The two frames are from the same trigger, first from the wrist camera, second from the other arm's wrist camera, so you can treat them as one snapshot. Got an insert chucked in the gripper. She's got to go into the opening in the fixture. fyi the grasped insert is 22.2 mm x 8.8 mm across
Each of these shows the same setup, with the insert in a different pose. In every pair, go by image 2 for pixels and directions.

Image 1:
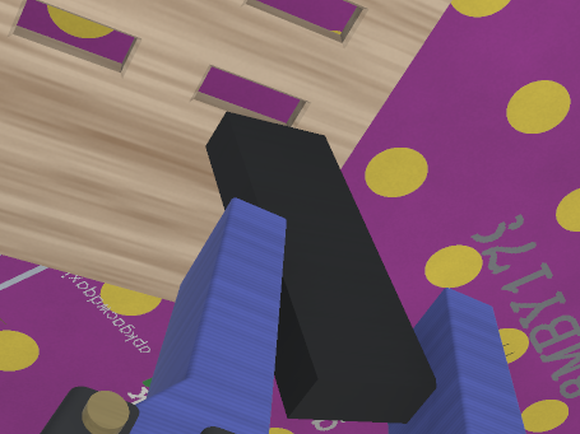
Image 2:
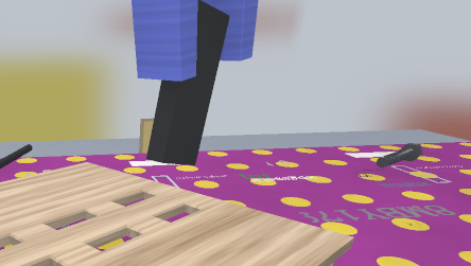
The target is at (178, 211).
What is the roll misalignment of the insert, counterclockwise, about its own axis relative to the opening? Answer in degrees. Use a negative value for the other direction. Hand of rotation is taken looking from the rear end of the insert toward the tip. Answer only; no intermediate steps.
-2
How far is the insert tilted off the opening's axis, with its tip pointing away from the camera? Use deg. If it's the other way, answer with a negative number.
-10
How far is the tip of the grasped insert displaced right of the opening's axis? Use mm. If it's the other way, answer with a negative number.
-4.8
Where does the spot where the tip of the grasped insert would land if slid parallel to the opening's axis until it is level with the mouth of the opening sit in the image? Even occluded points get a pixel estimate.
(167, 208)

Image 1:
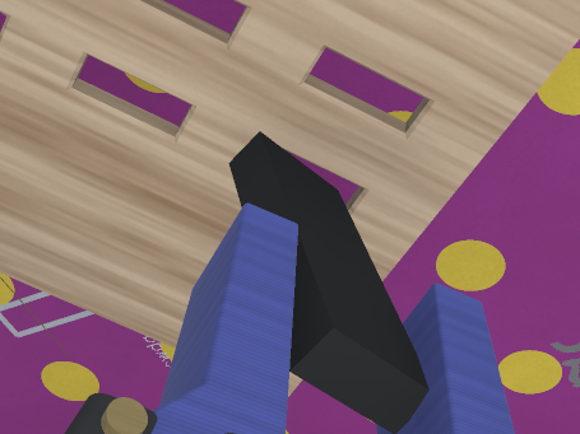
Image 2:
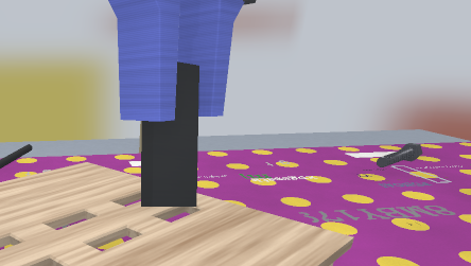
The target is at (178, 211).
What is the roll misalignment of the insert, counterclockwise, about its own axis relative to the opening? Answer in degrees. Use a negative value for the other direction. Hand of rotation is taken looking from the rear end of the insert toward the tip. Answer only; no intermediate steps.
-18
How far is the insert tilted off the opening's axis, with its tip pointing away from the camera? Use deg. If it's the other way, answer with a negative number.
-21
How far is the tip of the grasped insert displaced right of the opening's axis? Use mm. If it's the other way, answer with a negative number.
-4.2
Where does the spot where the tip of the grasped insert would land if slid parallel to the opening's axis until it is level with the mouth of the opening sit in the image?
(168, 213)

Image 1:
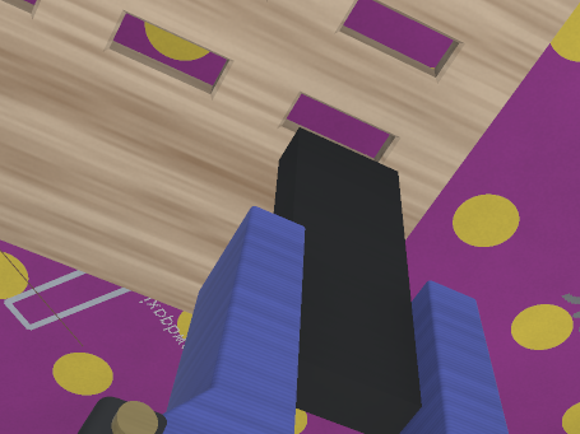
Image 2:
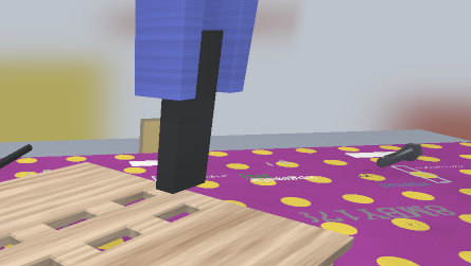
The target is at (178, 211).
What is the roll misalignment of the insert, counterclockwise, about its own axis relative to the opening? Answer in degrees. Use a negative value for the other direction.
0
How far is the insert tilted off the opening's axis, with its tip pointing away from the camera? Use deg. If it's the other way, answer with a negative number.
0
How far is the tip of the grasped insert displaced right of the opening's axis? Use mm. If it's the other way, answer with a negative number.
0.0
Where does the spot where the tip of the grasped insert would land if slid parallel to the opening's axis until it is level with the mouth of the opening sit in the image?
(178, 211)

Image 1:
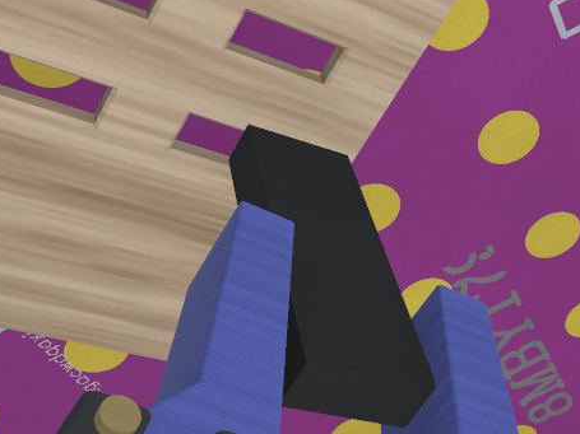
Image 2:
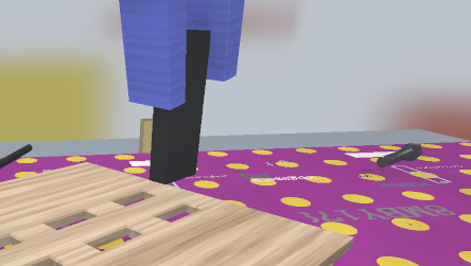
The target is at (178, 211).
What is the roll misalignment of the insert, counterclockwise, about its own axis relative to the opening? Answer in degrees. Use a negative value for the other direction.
1
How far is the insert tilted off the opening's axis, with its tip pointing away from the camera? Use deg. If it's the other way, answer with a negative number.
0
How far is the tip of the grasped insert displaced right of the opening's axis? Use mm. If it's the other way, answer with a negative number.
-3.7
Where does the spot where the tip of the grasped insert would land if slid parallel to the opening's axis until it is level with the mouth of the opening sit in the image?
(170, 202)

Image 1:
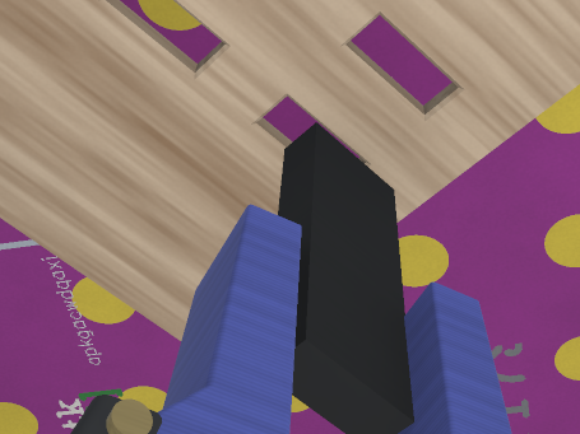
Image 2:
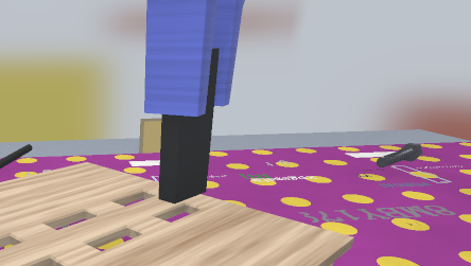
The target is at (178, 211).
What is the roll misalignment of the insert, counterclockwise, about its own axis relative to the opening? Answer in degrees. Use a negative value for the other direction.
-1
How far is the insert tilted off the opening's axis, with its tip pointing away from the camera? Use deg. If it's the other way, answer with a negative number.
0
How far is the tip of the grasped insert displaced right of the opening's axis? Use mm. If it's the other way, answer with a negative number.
1.1
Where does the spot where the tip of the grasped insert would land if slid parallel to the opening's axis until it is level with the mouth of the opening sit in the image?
(181, 207)

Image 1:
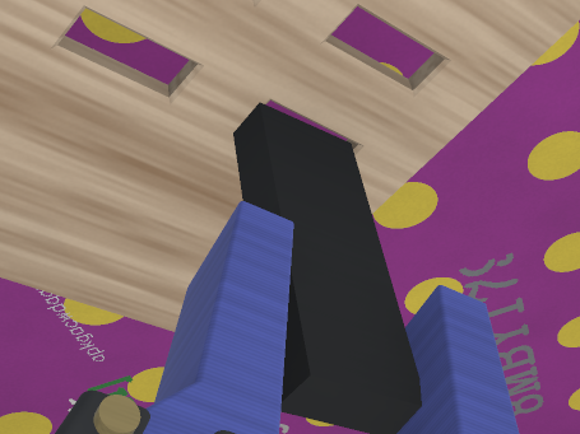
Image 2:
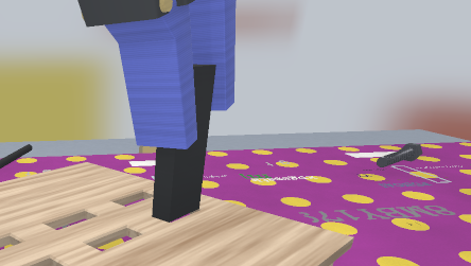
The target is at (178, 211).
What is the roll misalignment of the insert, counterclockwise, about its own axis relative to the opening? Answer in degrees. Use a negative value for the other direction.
2
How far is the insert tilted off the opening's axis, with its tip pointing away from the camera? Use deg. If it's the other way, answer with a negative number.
0
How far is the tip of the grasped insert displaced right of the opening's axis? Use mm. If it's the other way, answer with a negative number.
-1.0
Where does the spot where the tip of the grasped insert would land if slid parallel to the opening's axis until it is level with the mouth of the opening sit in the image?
(176, 213)
